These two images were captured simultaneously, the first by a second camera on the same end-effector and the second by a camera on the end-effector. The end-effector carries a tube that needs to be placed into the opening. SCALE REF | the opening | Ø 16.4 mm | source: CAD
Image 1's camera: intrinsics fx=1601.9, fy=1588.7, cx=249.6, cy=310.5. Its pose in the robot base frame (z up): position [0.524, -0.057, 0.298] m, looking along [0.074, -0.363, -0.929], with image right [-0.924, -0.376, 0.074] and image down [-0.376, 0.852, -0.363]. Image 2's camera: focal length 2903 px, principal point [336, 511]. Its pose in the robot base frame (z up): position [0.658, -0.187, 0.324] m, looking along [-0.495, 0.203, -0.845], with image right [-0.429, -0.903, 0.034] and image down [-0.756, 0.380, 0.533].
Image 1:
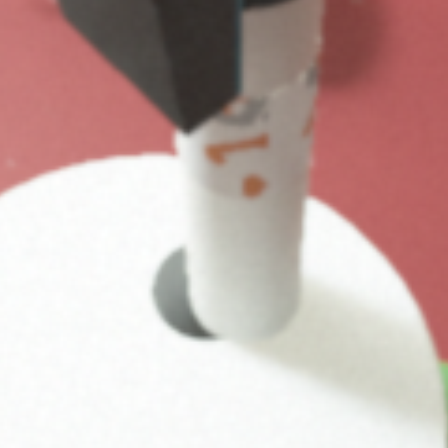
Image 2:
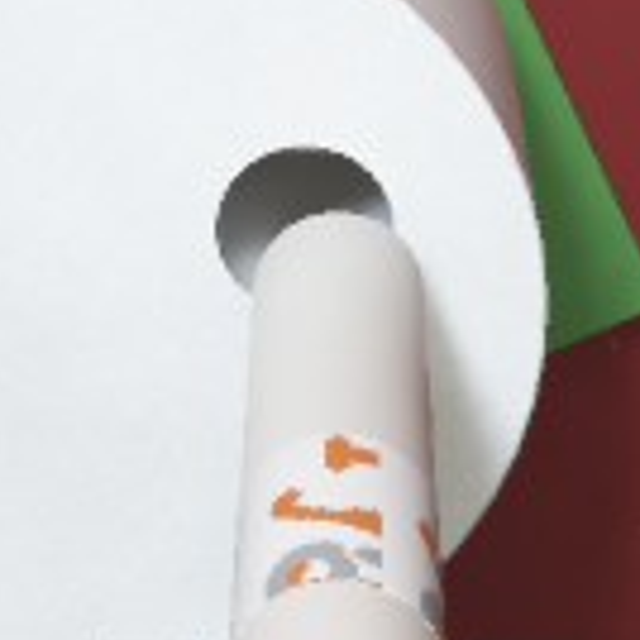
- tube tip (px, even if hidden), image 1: [246, 295]
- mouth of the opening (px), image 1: [207, 289]
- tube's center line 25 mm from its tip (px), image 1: [245, 217]
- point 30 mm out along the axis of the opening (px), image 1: [201, 193]
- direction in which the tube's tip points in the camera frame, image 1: [0.00, 0.39, 0.92]
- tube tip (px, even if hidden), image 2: [338, 287]
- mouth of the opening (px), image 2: [305, 230]
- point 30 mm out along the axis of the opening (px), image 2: [301, 372]
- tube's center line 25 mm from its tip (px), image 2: [338, 408]
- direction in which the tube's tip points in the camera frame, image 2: [0.00, -0.47, 0.88]
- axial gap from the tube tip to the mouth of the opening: 1.6 mm
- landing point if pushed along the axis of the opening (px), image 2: [338, 280]
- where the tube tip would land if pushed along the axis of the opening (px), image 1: [246, 299]
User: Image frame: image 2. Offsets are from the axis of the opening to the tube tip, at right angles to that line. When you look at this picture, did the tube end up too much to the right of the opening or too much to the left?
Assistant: right
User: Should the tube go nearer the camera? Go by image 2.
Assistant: Yes
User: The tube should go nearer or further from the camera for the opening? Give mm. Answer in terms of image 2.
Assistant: Nearer, 4.9 mm.
